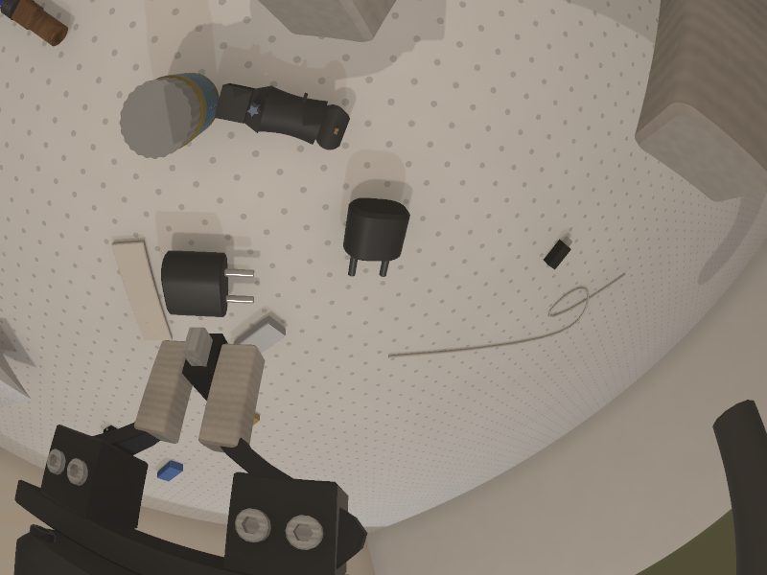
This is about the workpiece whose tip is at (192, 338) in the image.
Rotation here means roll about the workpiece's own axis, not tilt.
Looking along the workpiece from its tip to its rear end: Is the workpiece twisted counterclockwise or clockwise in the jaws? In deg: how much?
counterclockwise, 5 degrees
